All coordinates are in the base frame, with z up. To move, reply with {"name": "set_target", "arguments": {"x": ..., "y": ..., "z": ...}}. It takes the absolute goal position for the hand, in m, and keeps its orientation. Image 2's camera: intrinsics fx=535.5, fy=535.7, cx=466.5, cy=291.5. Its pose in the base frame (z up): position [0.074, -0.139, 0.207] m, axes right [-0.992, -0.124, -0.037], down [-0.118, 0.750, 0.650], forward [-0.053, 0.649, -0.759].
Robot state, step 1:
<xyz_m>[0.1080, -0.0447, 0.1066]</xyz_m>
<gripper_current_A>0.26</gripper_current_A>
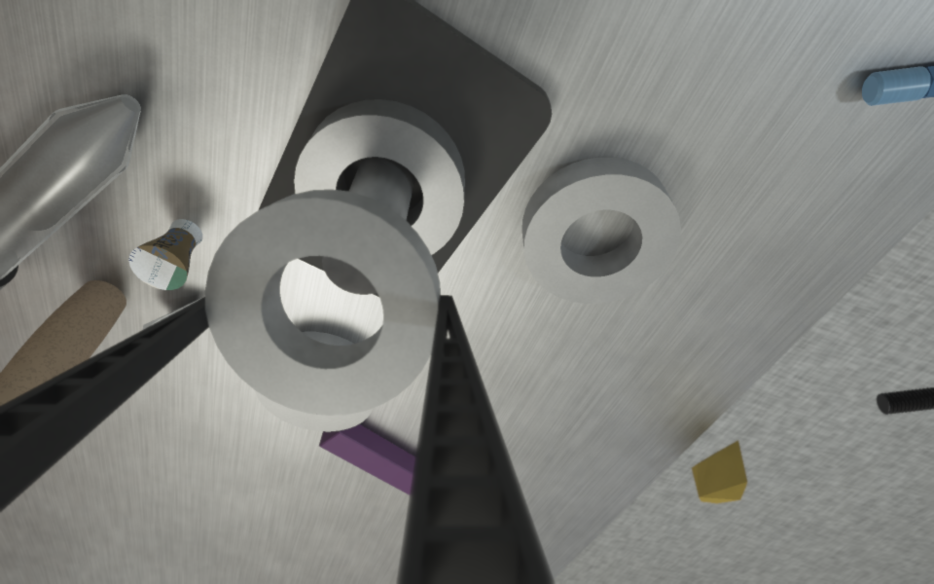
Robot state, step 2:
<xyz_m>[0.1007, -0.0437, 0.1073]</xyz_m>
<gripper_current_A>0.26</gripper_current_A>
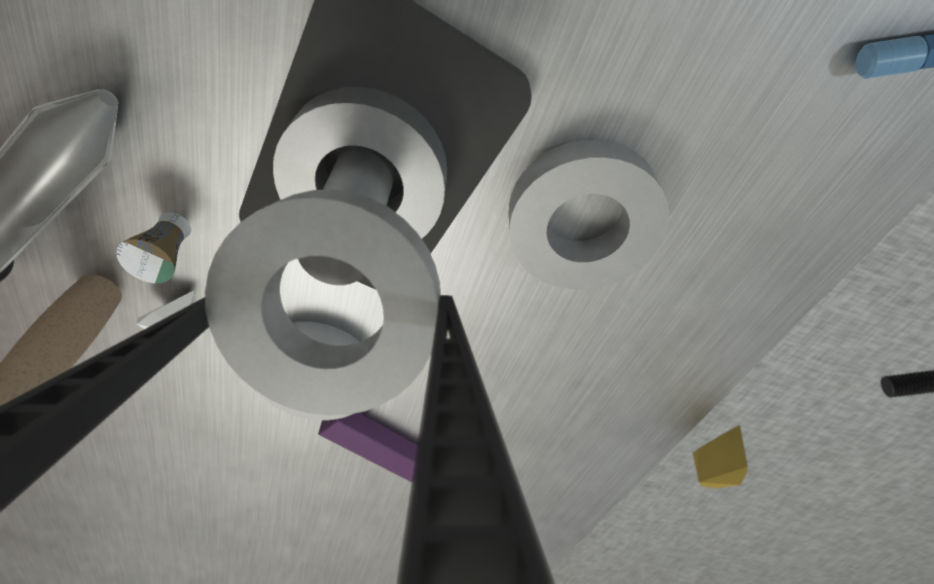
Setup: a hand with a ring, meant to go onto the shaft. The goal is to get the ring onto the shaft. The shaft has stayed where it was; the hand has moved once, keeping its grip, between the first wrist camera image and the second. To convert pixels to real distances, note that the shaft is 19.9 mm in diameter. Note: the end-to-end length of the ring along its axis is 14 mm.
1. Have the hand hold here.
{"name": "set_target", "arguments": {"x": 0.1007, "y": -0.0437, "z": 0.1073}}
